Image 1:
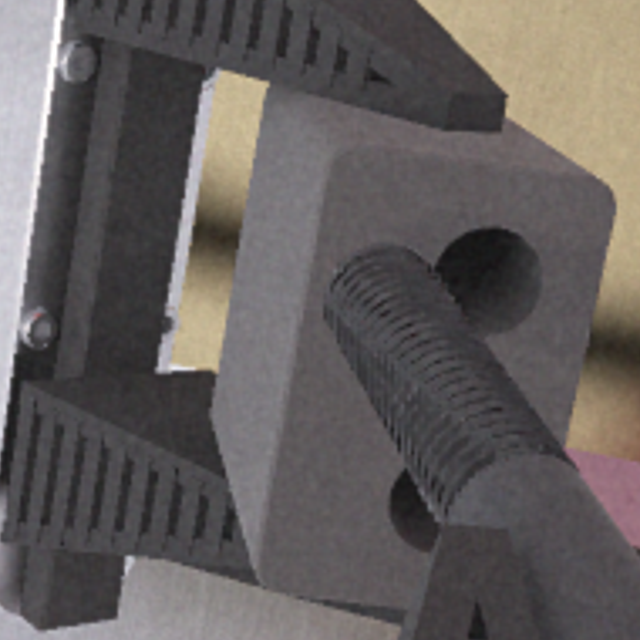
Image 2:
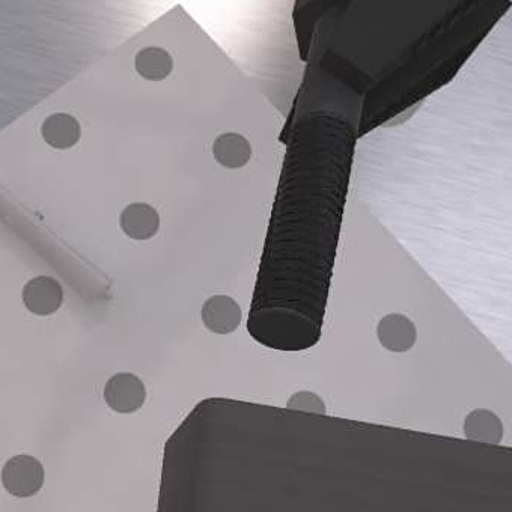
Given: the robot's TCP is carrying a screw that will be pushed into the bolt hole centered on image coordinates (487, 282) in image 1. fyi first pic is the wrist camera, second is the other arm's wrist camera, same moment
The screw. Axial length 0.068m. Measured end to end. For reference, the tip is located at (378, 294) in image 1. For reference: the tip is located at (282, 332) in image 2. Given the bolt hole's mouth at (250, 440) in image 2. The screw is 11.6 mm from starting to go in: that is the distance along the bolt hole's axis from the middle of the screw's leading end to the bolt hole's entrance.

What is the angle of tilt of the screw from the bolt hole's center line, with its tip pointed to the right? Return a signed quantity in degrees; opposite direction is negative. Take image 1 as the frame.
-5
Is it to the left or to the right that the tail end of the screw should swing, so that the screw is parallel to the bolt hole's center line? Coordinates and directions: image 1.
Left
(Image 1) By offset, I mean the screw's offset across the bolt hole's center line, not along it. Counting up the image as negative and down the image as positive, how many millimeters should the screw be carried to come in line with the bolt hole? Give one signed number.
+2.3 mm
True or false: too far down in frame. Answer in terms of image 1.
False
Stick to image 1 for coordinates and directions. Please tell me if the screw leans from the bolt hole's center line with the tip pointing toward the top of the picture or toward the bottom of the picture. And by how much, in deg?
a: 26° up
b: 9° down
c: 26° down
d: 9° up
d
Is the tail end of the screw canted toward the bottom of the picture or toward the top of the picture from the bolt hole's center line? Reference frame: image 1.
Down
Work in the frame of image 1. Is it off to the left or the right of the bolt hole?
left
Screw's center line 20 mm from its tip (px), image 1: (451, 410)
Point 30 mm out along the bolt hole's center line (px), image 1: (587, 389)
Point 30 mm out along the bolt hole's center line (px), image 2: (266, 252)
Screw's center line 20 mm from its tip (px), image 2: (306, 214)
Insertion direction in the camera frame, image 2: [-0.14, 0.94, -0.31]
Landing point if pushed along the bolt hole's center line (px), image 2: (276, 416)
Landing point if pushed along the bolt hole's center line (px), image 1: (354, 259)
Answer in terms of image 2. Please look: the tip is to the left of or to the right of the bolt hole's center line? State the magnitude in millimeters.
3.1 mm right
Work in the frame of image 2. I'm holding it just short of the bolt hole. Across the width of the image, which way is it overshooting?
To the right.
